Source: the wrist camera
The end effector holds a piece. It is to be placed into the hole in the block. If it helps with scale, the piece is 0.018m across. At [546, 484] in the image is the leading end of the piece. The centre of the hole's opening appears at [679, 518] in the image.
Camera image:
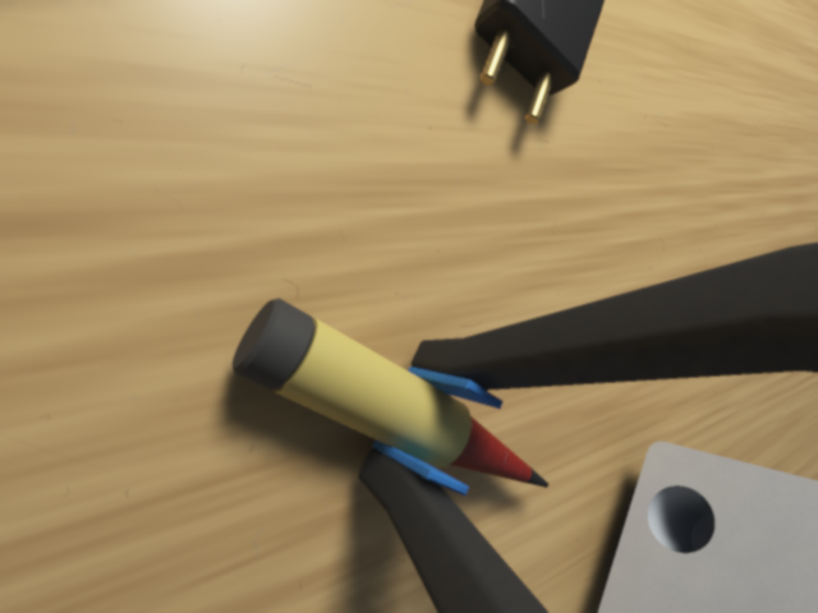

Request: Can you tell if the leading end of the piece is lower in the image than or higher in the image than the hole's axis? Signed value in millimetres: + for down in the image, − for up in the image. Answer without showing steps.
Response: 10.8
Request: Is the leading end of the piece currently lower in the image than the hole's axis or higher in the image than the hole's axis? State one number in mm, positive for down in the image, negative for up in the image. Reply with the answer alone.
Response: 10.8
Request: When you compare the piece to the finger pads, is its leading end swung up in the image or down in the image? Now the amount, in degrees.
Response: 0°
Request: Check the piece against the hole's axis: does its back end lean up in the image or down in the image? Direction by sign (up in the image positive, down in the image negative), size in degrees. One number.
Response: 0
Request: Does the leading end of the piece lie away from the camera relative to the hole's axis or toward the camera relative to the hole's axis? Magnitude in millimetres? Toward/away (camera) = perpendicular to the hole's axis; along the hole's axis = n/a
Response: Away, 16.0 mm
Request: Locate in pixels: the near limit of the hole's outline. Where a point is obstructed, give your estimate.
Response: [713, 535]
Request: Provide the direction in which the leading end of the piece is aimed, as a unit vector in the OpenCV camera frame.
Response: [0.75, 0.49, 0.44]
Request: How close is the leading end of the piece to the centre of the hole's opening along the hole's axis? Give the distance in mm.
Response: 42.5 mm
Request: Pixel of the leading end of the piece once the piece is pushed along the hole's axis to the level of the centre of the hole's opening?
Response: [622, 524]
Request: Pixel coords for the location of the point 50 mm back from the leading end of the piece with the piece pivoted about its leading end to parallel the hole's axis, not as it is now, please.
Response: [425, 422]
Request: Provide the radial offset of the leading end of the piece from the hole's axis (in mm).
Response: 19.3 mm
